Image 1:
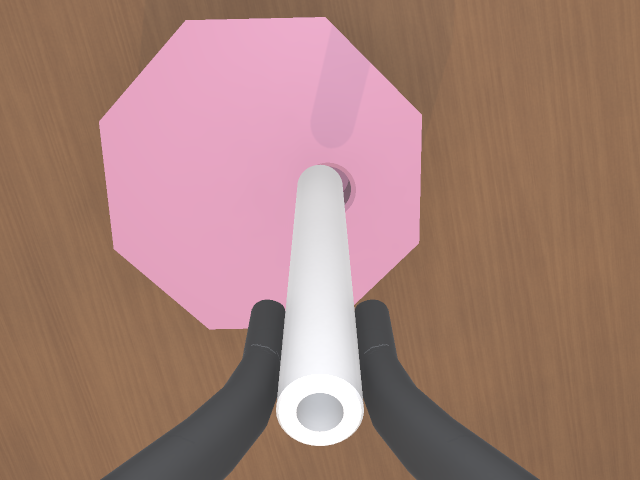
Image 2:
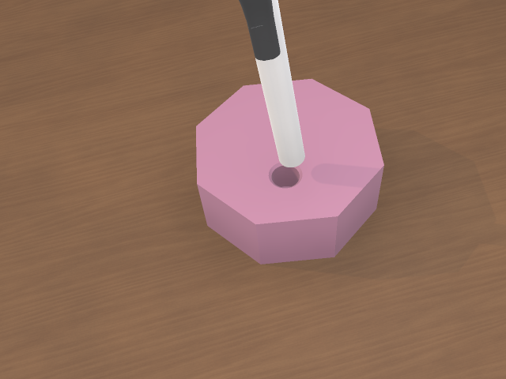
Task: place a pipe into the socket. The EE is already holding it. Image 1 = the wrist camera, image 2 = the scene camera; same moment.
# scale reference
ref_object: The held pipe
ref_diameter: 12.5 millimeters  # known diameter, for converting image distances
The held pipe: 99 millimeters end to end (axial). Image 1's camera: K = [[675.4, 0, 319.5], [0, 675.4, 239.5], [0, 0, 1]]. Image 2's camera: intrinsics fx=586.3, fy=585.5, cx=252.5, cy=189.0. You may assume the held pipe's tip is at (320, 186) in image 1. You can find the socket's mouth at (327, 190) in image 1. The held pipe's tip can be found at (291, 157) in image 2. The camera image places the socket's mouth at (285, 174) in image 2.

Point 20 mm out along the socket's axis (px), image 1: (328, 207)
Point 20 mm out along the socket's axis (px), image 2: (284, 148)
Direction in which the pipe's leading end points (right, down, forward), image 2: [0.18, 0.57, 0.80]
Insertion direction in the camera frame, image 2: [0.07, 0.59, 0.81]
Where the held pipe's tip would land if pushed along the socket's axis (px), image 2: (292, 170)
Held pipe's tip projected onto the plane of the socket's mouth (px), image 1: (320, 178)

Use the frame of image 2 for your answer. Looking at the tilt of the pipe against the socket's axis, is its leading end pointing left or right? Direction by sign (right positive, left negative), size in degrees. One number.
6

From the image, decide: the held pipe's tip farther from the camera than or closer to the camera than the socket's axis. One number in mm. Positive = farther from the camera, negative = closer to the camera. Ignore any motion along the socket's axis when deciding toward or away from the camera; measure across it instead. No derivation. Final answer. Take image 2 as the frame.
2.4

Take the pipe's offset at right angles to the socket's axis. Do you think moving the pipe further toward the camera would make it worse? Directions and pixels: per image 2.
No

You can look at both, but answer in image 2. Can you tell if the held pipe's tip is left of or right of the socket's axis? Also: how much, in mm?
Right, 3.4 mm

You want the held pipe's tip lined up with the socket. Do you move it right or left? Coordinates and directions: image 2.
Left

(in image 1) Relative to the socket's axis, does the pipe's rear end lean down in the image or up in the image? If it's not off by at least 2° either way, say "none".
Down

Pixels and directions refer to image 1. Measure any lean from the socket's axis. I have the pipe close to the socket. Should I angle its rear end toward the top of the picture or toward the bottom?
Top
